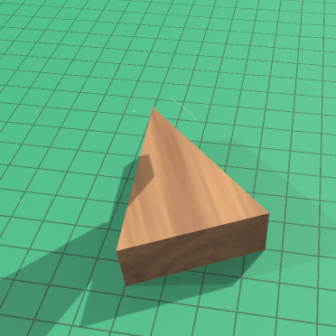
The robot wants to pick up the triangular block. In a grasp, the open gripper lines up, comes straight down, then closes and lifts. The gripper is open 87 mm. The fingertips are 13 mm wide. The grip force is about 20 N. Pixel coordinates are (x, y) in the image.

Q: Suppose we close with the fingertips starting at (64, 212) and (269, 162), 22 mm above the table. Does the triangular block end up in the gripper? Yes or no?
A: Yes
